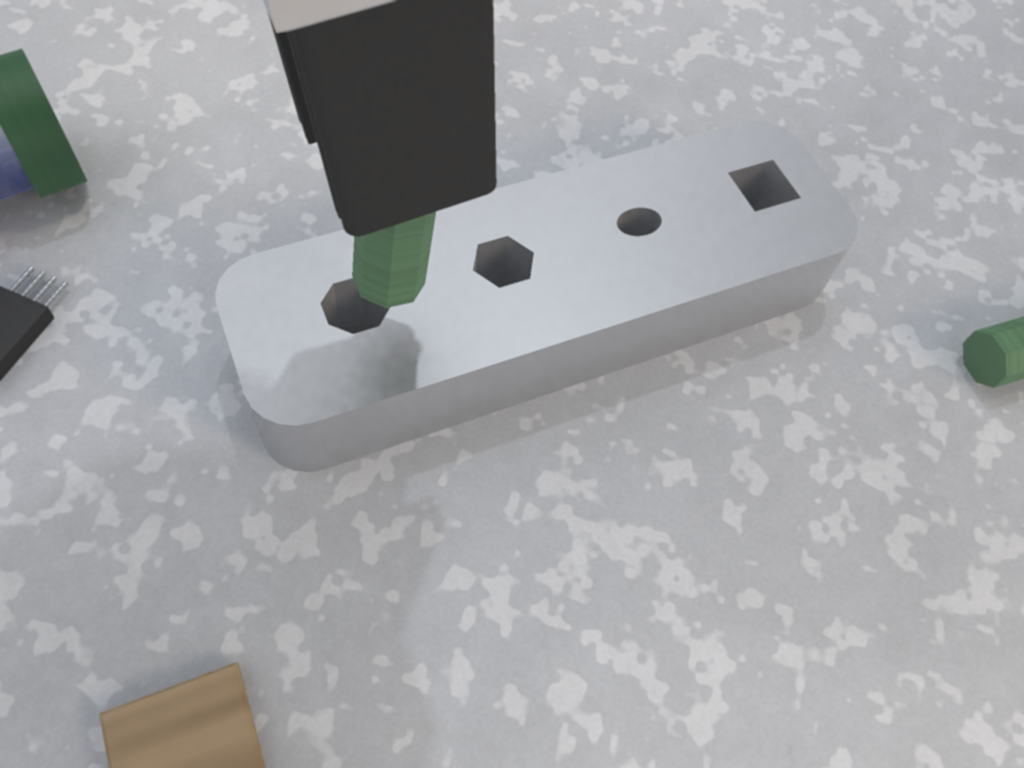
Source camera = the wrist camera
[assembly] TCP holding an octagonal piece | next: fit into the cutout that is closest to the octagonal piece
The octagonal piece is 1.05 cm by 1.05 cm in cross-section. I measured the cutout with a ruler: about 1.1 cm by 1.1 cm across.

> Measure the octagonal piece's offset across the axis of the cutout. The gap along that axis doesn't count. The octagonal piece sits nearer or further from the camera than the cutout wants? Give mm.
Nearer, 4.0 mm.
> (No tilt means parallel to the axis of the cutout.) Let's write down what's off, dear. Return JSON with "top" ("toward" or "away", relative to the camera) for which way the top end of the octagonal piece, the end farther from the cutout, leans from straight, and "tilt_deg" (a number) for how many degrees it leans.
{"top": "away", "tilt_deg": 3}
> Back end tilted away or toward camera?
away
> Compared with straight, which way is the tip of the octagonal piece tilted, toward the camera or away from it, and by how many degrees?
Toward the camera, 3°
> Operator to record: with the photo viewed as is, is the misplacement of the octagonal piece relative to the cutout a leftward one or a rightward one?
Rightward
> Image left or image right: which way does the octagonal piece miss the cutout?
Image right
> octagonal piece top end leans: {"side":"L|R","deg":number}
{"side":"R","deg":7}
